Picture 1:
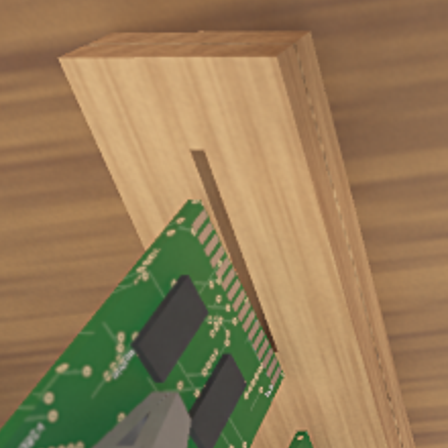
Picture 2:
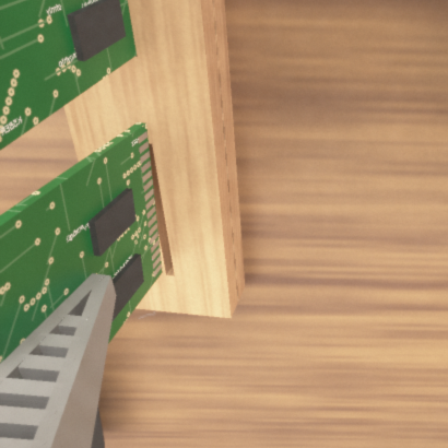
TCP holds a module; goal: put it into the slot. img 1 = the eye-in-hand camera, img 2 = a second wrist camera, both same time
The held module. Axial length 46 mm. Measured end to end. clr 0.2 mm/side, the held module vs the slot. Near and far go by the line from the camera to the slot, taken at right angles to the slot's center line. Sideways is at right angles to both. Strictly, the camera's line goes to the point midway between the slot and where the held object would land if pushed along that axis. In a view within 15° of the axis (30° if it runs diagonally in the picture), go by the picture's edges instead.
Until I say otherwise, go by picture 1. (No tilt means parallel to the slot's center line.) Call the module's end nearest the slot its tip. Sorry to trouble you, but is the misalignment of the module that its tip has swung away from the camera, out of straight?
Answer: No
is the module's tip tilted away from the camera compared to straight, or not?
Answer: no
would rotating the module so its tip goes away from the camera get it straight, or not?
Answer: yes
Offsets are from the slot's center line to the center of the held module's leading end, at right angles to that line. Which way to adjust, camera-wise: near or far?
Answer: Near.
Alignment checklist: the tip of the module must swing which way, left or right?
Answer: right
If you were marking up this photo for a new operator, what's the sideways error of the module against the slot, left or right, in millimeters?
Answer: Right, 3.4 mm
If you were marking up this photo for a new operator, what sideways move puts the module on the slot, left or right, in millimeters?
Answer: Left, 3.4 mm
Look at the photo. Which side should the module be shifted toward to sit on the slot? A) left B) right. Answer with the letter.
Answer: A
